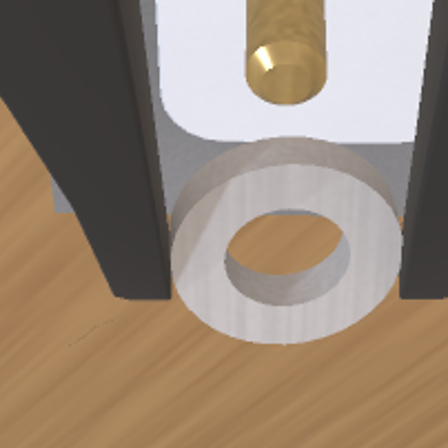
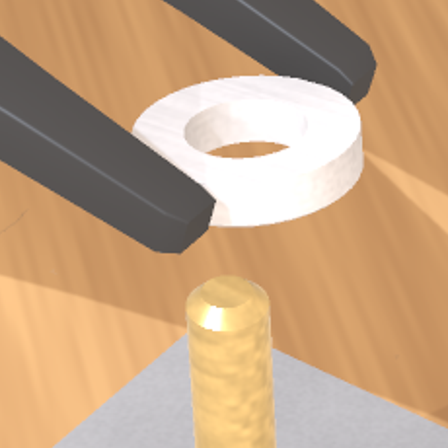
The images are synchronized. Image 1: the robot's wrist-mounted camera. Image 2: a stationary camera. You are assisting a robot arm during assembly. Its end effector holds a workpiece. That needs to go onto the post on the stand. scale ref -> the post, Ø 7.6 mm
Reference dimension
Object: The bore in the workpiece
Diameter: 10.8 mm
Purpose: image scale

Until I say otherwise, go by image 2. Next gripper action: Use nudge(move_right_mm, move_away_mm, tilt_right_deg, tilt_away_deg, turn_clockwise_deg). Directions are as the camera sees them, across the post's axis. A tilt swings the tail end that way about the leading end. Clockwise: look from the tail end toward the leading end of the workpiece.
nudge(-2.6, 2.5, 2, -8, 0)
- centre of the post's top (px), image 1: x=286, y=84
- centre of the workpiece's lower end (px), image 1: x=282, y=228
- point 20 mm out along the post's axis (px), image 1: x=287, y=237
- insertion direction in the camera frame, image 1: [0.00, -0.75, 0.66]
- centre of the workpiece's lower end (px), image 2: x=249, y=171
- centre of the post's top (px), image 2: x=226, y=291
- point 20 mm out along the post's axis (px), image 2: x=216, y=111
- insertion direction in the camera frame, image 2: [0.04, 0.85, 0.53]
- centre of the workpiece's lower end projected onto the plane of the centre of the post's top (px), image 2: x=256, y=307
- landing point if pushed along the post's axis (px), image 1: x=282, y=113
